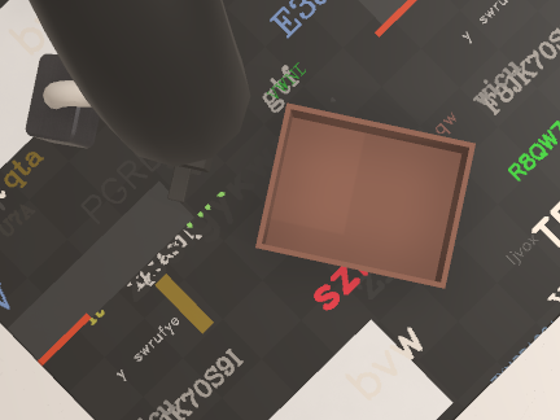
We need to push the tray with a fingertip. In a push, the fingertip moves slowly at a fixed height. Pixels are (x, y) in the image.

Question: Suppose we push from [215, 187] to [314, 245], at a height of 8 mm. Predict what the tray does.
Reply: It slides, and turns counterclockwise by about 15° (seen from above).
